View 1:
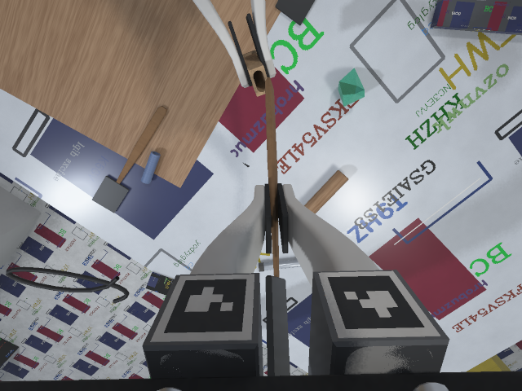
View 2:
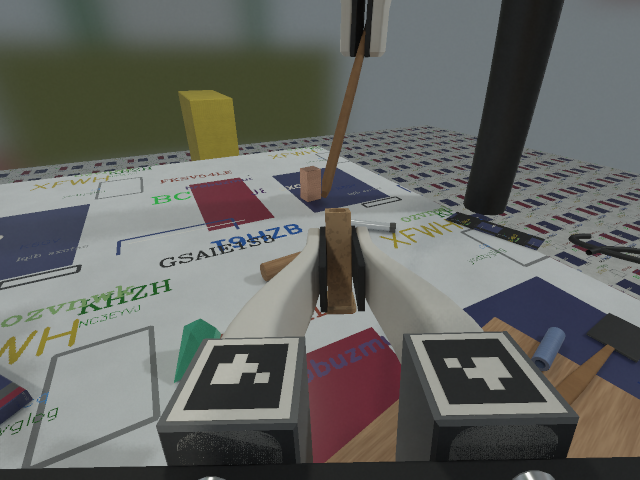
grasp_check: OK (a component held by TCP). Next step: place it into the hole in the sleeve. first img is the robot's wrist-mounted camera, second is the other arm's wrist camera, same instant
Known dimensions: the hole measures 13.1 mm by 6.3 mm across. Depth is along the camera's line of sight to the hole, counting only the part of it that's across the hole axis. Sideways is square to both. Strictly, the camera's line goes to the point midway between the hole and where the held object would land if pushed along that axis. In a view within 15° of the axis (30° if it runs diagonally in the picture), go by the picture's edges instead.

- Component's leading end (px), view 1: (269, 81)
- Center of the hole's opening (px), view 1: (260, 81)
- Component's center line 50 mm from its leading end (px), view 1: (272, 156)
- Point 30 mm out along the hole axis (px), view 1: (268, 98)
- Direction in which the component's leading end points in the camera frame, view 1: [-0.02, -0.93, 0.37]
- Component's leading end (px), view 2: (324, 194)
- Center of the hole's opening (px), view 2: (337, 210)
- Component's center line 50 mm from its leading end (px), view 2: (351, 89)
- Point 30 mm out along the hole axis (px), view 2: (335, 129)
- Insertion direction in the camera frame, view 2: [0.03, 0.98, 0.18]
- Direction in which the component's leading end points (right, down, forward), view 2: [-0.24, 0.93, -0.28]
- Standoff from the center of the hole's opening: 0.0062 m
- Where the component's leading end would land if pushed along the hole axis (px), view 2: (324, 210)
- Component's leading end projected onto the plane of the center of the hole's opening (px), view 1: (267, 78)
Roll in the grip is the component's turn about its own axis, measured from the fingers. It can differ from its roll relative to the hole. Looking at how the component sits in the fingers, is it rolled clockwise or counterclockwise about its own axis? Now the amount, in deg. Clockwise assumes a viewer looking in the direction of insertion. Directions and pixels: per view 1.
Counterclockwise, 13.7 deg
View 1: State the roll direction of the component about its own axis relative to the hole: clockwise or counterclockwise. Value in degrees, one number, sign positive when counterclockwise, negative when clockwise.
-0.5
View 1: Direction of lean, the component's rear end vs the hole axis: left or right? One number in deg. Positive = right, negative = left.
-20.1
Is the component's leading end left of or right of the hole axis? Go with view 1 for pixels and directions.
Right
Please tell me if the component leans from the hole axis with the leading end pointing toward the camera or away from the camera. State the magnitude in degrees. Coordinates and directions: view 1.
Toward, 24.2 deg
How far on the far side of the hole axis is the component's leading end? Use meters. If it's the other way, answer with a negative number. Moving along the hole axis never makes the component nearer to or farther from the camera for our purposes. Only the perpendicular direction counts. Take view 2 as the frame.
-0.0002
